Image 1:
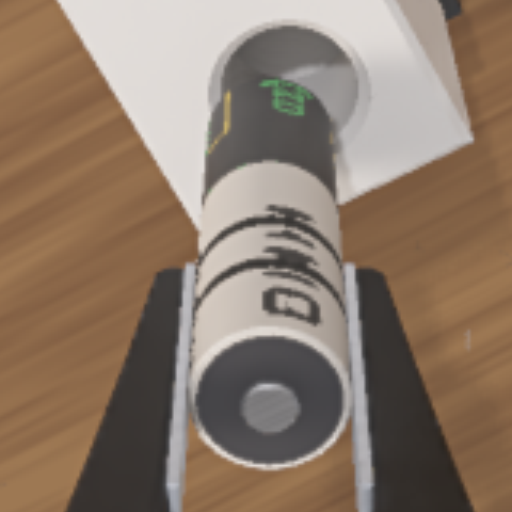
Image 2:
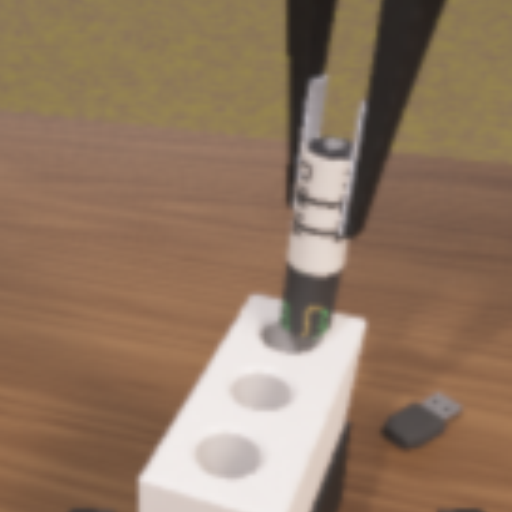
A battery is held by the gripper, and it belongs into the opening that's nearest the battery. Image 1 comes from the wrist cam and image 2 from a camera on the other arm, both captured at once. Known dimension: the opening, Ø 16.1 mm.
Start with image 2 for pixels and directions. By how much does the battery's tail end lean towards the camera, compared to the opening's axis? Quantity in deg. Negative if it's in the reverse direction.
0.0
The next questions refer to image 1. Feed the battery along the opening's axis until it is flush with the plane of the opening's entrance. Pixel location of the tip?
(269,119)
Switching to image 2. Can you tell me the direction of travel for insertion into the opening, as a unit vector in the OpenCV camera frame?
[-0.03, 0.73, 0.68]
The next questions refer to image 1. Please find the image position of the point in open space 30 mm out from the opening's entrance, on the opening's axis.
(292,229)
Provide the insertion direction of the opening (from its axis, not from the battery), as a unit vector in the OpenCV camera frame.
[0.00, -0.28, 0.96]
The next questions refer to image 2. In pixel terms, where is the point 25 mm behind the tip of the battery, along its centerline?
(318,242)
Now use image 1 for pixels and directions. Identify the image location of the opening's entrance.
(289,94)
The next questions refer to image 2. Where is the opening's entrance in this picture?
(289,333)
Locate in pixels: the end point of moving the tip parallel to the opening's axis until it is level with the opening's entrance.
(303,333)
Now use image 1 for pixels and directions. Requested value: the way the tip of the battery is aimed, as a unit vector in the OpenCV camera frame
[0.00, -0.28, 0.96]
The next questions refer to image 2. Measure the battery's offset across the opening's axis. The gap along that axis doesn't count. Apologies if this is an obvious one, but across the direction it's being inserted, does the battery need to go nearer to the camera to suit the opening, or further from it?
nearer
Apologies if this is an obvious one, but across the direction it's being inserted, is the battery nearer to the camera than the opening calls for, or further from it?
further
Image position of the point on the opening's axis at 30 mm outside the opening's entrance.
(304,237)
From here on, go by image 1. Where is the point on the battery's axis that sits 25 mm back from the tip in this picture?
(269,249)
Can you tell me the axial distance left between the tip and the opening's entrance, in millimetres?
3.6
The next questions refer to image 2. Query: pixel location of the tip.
(305,323)
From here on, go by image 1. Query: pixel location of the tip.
(269,133)
